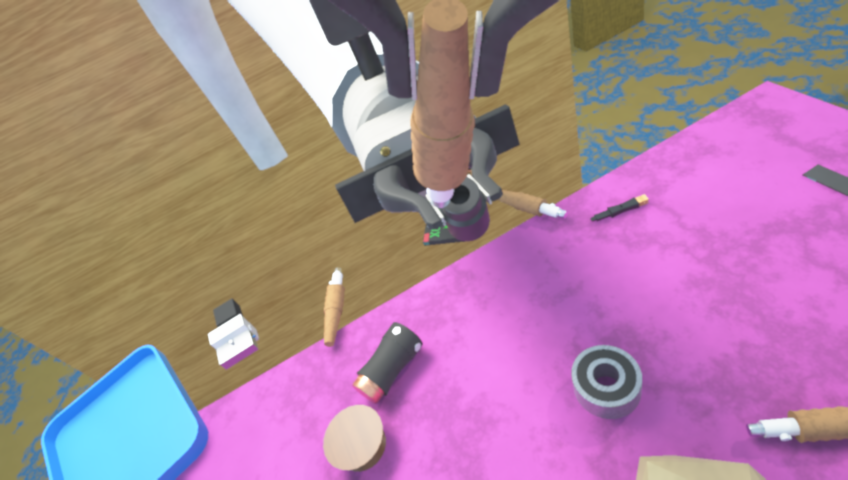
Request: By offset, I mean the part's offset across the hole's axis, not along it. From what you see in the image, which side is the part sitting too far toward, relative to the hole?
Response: The left

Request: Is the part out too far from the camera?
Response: No

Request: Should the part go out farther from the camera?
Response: Yes

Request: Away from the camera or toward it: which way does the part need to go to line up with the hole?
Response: away

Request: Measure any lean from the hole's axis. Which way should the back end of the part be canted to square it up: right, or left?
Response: It should be canted left.

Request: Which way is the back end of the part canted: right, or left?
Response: It's canted right.

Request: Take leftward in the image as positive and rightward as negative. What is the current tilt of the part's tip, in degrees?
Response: 10.7°
